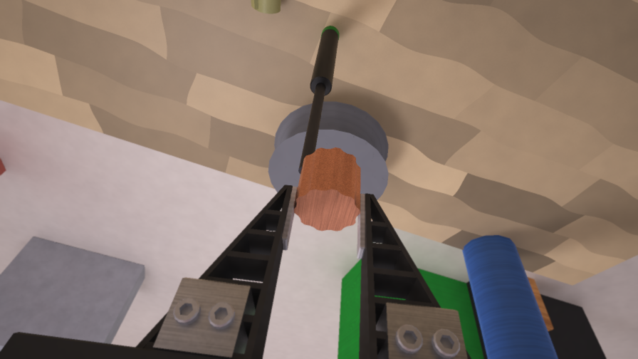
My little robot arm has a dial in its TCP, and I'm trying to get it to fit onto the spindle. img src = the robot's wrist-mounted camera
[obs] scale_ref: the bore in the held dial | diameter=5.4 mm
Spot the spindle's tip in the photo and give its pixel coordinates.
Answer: (305, 171)
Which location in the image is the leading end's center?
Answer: (330, 169)
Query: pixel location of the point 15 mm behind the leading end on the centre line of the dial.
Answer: (327, 200)
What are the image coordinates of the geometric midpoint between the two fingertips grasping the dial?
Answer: (328, 195)
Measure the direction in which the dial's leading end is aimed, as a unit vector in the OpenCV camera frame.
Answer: [0.10, -0.70, 0.70]
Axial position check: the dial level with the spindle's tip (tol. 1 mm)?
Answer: yes
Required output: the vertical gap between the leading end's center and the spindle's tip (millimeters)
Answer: 0.2
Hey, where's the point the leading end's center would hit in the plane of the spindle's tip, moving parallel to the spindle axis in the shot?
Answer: (330, 169)
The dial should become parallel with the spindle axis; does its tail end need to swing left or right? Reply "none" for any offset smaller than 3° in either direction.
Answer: none
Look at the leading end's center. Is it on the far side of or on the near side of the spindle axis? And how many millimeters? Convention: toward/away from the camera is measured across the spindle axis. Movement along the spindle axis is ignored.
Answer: 2.8 mm to the near side
